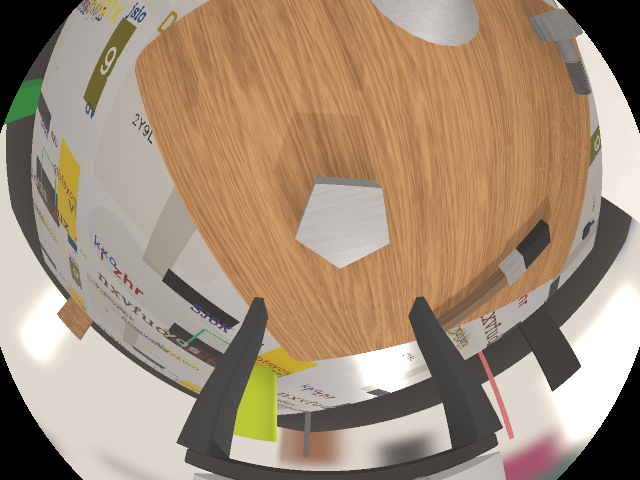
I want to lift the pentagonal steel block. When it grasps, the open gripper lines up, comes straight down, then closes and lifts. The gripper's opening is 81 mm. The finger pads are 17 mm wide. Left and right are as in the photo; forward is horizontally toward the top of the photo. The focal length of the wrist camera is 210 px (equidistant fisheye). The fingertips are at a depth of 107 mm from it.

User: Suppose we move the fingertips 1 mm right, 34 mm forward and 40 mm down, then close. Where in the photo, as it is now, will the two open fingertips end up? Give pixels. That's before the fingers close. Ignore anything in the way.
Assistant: (275, 218) and (406, 221)

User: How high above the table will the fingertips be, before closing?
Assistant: 9 mm

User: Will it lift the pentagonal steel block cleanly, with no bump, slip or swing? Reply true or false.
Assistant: true

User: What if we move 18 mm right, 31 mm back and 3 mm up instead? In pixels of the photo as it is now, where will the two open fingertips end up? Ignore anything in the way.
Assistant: (302, 343) and (423, 337)

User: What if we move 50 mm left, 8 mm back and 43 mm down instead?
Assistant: (218, 267) and (322, 271)

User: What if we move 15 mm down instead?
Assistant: (271, 288) and (404, 289)

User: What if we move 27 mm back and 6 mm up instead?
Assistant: (272, 343) and (401, 342)

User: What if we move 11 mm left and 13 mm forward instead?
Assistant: (241, 290) and (399, 292)

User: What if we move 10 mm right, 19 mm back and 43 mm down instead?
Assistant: (295, 281) and (400, 280)

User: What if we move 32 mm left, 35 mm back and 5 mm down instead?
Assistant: (232, 331) and (349, 337)
